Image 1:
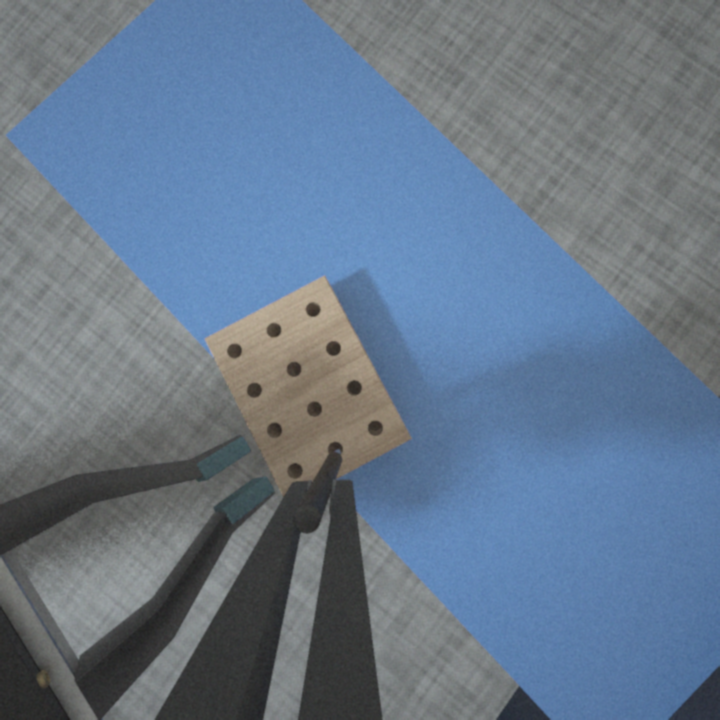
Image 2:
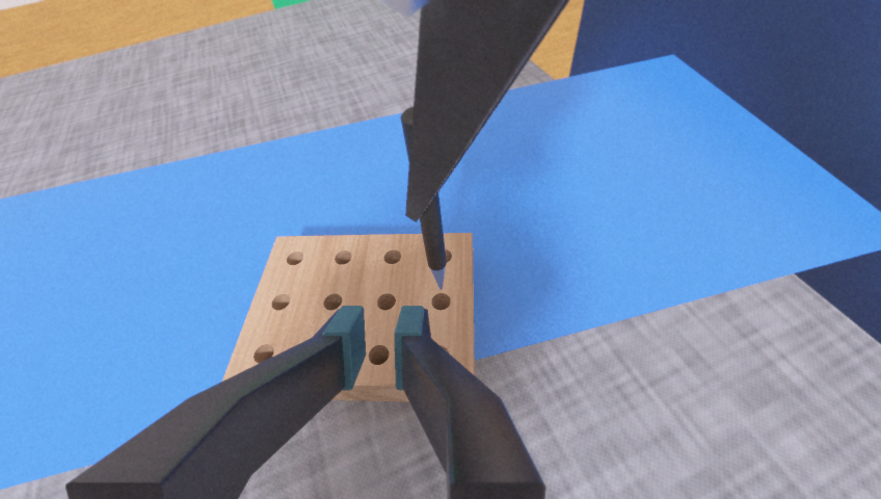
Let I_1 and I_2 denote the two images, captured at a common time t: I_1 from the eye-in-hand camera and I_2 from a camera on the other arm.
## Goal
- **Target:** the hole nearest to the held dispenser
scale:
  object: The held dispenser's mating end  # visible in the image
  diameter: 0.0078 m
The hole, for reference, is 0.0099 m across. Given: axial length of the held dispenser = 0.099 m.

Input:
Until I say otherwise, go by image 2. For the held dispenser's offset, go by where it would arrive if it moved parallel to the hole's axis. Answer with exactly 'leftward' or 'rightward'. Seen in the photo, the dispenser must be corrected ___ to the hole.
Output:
leftward
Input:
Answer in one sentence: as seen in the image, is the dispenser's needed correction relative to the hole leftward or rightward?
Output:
Its needed correction is leftward.
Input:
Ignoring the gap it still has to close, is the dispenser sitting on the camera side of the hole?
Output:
No
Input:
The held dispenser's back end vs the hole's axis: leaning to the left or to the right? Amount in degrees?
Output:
0°
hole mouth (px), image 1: (335, 449)
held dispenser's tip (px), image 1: (338, 450)
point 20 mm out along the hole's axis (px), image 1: (331, 456)
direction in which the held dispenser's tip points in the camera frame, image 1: [0.02, 0.06, 1.00]
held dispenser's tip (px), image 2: (441, 288)
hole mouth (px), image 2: (441, 301)
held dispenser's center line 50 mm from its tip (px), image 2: (431, 223)
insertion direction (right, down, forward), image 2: [0.08, 0.59, 0.80]
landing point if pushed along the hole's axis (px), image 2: (442, 296)
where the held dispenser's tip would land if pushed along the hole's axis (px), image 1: (339, 447)
